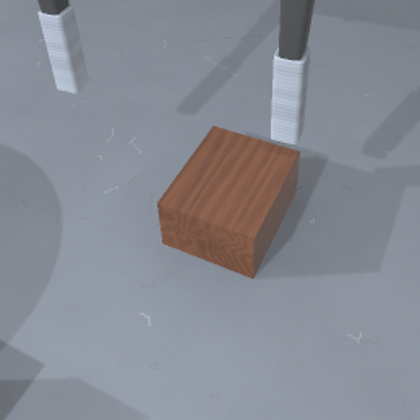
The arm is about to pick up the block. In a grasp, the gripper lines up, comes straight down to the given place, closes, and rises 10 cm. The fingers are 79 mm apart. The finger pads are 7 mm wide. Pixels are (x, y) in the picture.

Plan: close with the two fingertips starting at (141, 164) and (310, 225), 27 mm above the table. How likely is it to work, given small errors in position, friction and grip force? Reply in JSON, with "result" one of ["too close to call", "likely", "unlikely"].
{"result": "too close to call"}
